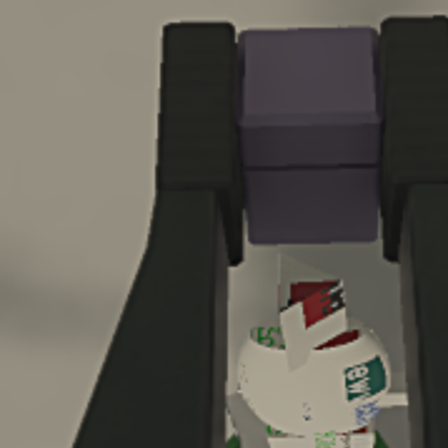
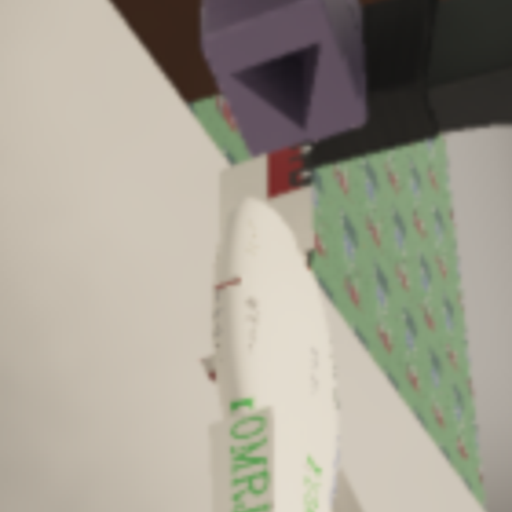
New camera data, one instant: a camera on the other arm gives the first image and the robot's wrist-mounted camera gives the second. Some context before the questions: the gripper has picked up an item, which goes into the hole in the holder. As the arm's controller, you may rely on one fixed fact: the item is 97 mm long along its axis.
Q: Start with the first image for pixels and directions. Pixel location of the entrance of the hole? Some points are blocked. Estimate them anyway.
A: (312, 197)
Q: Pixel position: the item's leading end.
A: (300, 281)
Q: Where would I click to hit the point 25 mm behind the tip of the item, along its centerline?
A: (312, 365)
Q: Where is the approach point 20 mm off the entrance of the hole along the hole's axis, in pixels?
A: (314, 283)
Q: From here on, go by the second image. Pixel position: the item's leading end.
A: (275, 176)
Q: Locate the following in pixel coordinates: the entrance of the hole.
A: (285, 83)
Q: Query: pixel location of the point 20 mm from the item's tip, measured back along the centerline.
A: (276, 306)
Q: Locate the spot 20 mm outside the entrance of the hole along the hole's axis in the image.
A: (286, 189)
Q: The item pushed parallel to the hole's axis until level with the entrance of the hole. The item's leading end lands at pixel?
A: (275, 69)
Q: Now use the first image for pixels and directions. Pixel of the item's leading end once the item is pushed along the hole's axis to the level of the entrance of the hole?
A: (296, 195)
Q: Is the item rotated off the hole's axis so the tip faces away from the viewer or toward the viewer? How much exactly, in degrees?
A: 0.9° toward
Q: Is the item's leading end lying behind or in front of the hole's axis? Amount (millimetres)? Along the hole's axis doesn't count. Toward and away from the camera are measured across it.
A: 0.5 mm behind
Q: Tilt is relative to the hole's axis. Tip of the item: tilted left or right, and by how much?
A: Left by 3.2°
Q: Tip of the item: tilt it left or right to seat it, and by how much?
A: Right by 3.2°
